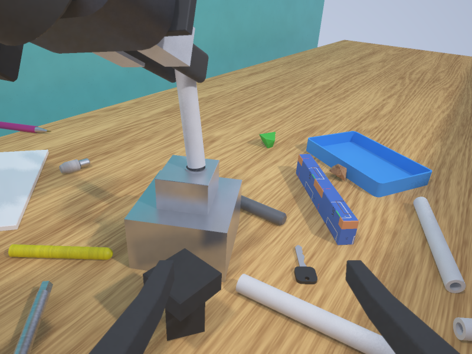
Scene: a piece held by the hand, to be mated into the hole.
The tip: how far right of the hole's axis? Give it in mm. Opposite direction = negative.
0.6
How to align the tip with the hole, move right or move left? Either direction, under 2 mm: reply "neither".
neither
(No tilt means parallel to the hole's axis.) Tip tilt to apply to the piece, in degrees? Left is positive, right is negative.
+7°
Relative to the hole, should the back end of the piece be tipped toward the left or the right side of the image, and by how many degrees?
Toward the right side, 7 degrees
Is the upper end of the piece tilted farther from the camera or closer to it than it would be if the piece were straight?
farther
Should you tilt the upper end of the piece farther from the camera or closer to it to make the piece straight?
closer
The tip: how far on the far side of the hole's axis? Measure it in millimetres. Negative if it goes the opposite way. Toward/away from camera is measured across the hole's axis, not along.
0.6
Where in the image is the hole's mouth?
(195, 166)
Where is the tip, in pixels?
(196, 165)
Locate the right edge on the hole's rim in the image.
(205, 166)
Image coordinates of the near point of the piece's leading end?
(196, 168)
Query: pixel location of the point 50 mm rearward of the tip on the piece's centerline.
(189, 106)
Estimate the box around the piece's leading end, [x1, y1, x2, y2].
[187, 161, 205, 168]
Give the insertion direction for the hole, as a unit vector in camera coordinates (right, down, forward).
[-0.05, 0.88, 0.48]
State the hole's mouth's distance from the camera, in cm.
31.0 cm
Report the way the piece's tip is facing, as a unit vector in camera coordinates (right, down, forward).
[0.07, 0.91, 0.40]
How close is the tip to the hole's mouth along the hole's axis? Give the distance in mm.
1.3 mm
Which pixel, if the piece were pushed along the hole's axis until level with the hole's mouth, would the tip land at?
(196, 166)
